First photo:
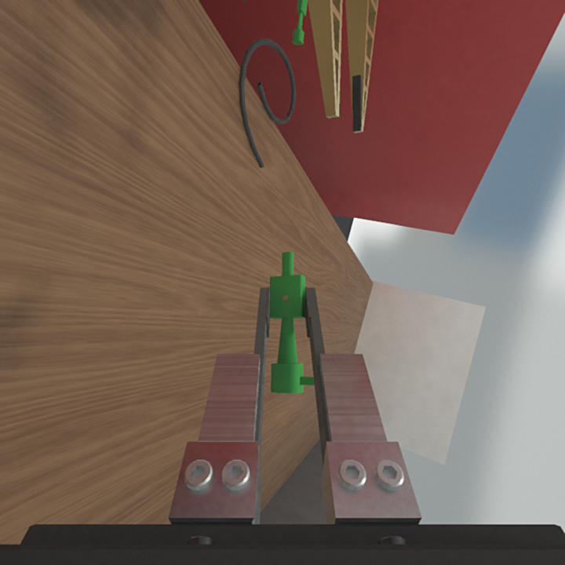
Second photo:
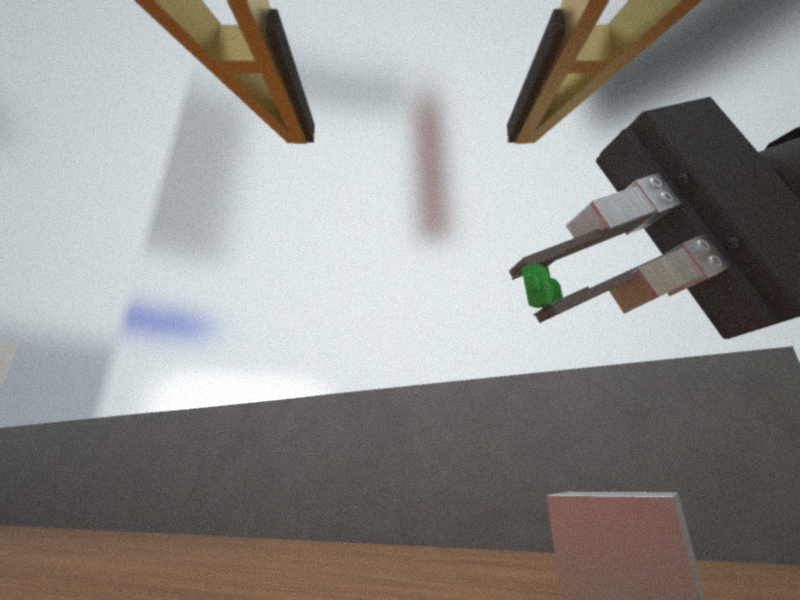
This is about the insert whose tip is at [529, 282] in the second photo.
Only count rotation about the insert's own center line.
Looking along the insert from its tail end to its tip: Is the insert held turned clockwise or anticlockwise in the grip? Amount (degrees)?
anticlockwise, 19 degrees
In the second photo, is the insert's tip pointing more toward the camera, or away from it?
toward
